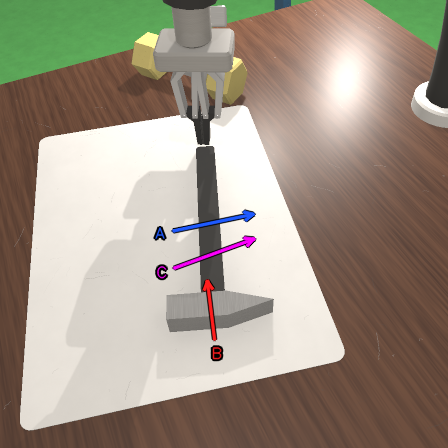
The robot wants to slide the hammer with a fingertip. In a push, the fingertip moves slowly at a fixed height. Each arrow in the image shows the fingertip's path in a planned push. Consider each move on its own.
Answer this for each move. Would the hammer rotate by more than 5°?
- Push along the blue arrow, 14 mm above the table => Yes
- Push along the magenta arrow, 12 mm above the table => Yes
